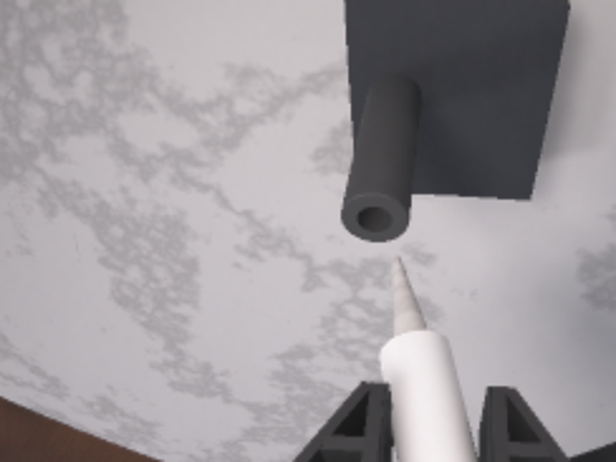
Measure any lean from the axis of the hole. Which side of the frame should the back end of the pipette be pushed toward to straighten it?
Left
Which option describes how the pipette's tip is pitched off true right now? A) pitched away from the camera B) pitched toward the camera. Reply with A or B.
A
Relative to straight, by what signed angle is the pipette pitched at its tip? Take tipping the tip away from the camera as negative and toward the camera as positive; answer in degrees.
-3°
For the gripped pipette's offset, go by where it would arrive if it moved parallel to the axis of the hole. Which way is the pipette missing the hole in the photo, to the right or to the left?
It's missing it to the right.
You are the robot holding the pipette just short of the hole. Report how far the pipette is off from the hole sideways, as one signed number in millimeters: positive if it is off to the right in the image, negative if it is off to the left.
+6.2 mm
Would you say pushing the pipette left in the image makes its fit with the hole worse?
No
